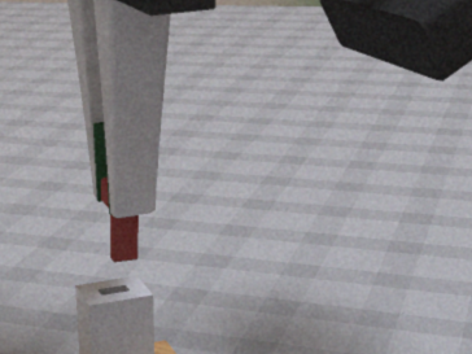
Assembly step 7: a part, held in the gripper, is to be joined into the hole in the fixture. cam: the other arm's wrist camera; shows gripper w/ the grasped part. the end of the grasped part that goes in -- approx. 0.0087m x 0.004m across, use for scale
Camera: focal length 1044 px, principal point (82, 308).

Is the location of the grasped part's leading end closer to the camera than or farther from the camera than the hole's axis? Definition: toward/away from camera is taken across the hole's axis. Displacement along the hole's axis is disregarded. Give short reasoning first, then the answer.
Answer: Bottom at (124, 259), hole at (113, 290)
Gap along the axis ≈ 6.9 mm
Pushed straight in, it lands at (125, 278)
Its miss has a component of 11.2 px farther from the camera
Scale that way ≈ 1.21 px/mm
Offset = 11.2 / 1.21 = 9.3 mm
Final answer: Farther

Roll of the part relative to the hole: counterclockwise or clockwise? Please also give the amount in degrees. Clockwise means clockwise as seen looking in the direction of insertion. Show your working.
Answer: Across its bottom, its midline runs from (113, 260) to (135, 258)
Matched to the hole, that would run from (113, 260) to (135, 258)
So it's rolled about 0°
Final answer: 0°

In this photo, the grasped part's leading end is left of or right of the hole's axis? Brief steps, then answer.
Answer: Bottom at (124, 259), hole at (113, 290)
Gap along the axis ≈ 6.9 mm
Pushed straight in, it lands at (125, 278)
Its miss has a component of 11.7 px right
Scale that way ≈ 3.0 px/mm
Offset = 11.7 / 3.0 = 3.9 mm
Final answer: Right

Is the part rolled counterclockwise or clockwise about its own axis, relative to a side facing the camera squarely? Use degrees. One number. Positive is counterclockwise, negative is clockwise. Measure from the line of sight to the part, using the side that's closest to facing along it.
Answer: 18

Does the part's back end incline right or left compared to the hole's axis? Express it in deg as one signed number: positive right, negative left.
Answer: 2

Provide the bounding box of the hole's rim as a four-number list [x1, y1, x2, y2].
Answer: [97, 284, 130, 295]

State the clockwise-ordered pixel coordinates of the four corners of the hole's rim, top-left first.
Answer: (97, 289), (125, 284), (130, 290), (101, 295)

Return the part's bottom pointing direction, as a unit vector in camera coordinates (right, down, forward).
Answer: [0.02, 0.90, 0.43]

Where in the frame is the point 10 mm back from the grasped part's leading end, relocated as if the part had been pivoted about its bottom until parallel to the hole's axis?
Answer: (123, 231)
